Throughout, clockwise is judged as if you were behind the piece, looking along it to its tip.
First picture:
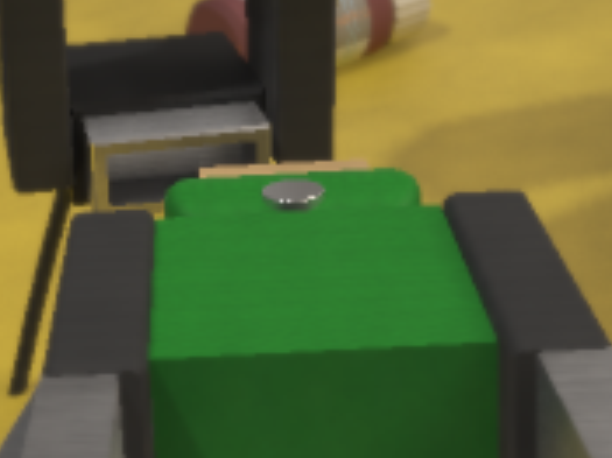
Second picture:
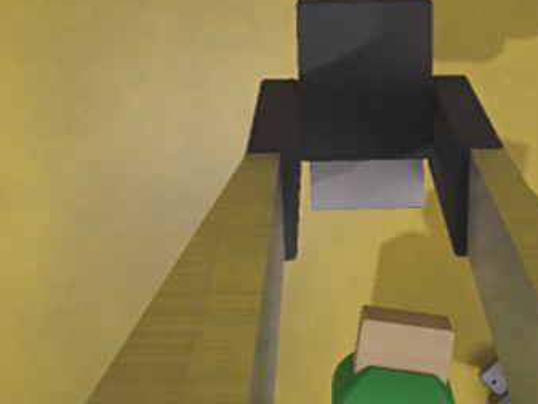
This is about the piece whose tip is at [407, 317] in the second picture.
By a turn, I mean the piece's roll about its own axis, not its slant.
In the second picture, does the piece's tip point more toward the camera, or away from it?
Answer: Toward
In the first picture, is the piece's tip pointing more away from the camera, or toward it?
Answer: Away
